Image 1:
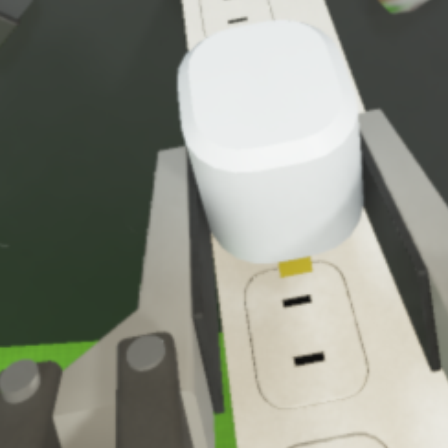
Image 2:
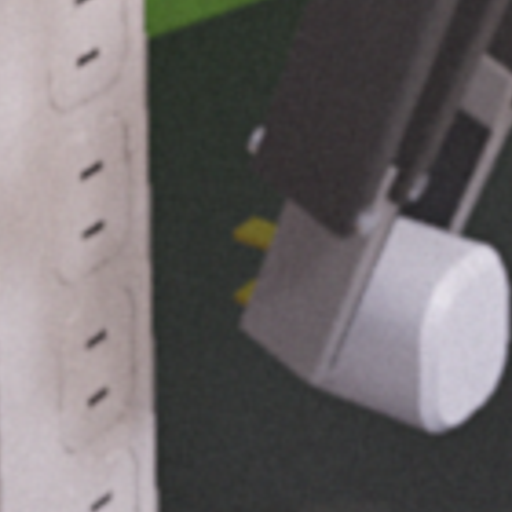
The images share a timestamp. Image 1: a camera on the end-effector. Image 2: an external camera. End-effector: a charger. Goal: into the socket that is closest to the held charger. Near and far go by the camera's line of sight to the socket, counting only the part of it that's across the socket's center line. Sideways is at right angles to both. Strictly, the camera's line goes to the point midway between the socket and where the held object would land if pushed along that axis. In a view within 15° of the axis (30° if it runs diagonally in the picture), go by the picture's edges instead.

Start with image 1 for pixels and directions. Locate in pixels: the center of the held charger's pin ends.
[289, 241]
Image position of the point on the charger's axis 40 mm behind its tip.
[267, 109]
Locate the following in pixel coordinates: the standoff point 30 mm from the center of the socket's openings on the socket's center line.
[290, 257]
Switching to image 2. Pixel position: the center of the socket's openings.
[92, 200]
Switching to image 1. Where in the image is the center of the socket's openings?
[303, 329]
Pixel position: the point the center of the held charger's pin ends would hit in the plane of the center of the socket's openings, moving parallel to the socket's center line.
[304, 328]
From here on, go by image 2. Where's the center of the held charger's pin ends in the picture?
[243, 258]
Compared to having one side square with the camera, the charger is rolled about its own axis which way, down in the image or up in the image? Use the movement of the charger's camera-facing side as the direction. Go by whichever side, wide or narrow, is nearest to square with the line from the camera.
Down
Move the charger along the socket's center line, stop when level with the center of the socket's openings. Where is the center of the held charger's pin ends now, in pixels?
[91, 201]
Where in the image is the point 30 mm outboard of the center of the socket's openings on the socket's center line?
[219, 248]
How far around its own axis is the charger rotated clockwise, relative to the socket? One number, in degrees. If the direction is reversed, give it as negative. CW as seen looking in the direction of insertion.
0
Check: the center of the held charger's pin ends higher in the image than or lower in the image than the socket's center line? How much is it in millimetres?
Lower, 0.2 mm
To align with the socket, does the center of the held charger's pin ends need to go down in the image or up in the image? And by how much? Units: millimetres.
Up, 0.2 mm
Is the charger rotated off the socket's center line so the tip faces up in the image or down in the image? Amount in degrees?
0°
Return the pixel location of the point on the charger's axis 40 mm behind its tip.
[434, 329]
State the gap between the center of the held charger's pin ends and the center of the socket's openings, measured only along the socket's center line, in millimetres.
35.4 mm
